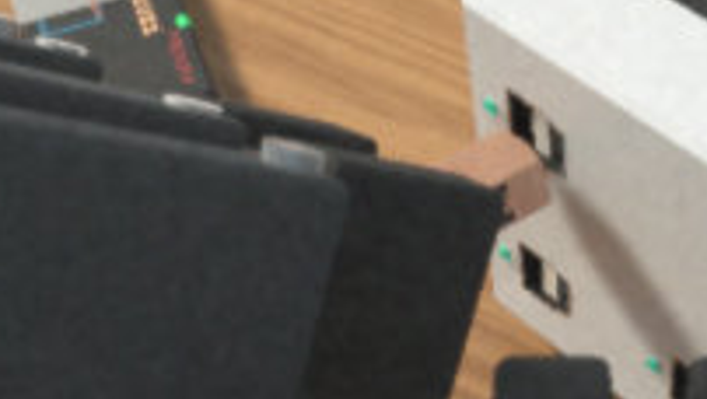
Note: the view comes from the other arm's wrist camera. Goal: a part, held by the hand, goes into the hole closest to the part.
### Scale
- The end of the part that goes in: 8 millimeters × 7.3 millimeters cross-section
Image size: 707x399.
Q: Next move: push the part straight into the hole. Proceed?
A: Not yet. Tilt the part's tail end 8° toward the bottom of the picture and 4° nearer to the camera, pivoting on its tip. Roll it 19° clockwise, as seen from its tail end. Move the part 2.4 mm toward the top of the picture and 1.5 mm nearer to the camera. Then slide it straight in.
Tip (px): [529, 169]
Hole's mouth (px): [536, 136]
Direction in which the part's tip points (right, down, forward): [0.80, -0.47, 0.37]
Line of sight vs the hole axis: 62°
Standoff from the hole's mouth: 2.3 mm
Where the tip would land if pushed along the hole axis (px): [544, 158]
